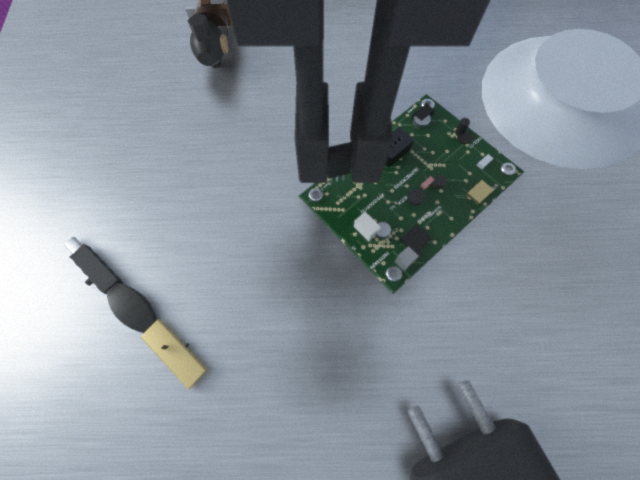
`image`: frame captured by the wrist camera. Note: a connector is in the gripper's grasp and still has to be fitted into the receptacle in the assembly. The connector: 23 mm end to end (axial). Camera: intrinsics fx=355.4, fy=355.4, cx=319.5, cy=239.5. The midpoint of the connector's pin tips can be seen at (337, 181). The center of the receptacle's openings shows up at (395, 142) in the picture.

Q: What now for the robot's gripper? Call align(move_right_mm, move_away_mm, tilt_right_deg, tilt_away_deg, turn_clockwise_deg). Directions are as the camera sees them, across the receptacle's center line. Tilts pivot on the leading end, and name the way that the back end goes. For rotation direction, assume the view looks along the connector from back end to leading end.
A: align(21.2, 25.3, -2, -1, -26)
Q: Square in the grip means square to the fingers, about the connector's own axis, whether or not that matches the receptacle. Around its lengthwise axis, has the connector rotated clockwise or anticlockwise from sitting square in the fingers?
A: anticlockwise
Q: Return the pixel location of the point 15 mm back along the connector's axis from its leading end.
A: (339, 160)
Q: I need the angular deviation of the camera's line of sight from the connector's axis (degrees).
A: 30
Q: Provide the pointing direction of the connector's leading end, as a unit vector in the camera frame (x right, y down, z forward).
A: [0.00, 0.34, 0.94]
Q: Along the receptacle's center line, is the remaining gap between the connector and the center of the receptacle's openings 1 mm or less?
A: no
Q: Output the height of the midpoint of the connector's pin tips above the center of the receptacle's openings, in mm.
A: 5
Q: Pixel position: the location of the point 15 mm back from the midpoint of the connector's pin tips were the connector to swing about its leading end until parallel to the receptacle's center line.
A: (337, 160)
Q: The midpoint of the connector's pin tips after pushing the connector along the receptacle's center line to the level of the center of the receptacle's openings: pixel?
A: (337, 186)
